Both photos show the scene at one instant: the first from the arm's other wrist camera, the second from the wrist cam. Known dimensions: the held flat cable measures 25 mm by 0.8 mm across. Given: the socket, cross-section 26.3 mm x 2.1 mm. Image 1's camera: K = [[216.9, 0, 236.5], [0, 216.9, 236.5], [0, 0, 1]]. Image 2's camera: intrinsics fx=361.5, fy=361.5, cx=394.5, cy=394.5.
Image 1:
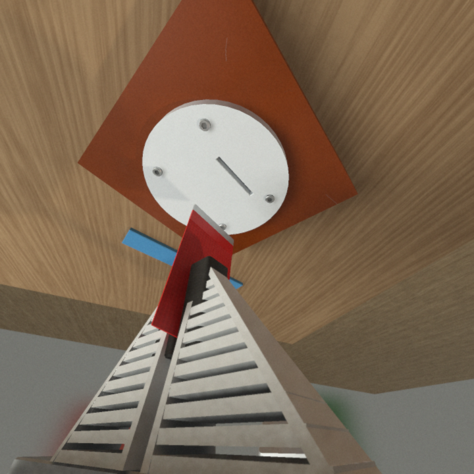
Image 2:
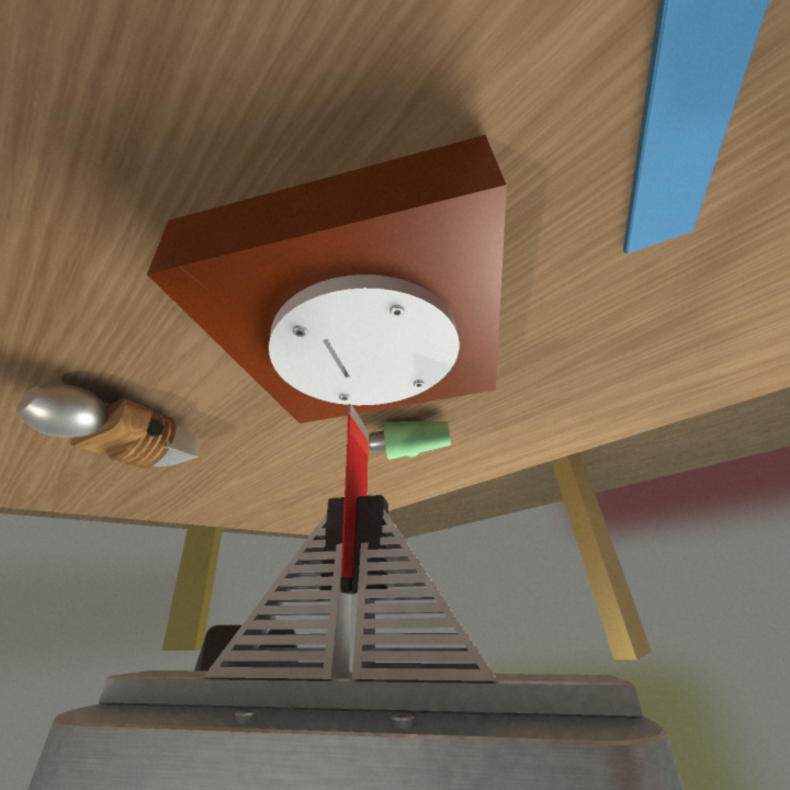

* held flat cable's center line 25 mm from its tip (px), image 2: (357, 488)
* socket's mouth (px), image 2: (336, 360)
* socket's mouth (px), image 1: (235, 177)
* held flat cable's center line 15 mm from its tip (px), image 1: (210, 247)
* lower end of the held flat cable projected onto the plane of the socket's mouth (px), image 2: (357, 355)
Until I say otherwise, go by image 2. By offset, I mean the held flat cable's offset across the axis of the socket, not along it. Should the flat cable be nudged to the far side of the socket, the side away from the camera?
Yes
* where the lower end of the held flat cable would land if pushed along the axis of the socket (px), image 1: (223, 186)
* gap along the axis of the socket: 0.0285 m
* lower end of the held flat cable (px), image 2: (359, 418)
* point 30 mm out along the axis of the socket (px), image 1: (229, 216)
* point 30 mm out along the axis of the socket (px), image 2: (336, 426)
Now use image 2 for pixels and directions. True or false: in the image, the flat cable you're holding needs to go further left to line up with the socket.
True
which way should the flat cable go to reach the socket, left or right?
left
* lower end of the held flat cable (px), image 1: (215, 223)
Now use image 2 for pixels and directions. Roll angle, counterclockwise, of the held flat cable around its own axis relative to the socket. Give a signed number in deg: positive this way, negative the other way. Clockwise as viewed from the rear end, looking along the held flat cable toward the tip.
-1.8
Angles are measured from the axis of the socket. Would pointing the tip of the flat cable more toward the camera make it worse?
Yes
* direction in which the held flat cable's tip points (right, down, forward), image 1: [0.06, -0.67, 0.74]
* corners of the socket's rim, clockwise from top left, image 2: (322, 340), (327, 339), (349, 376), (345, 377)
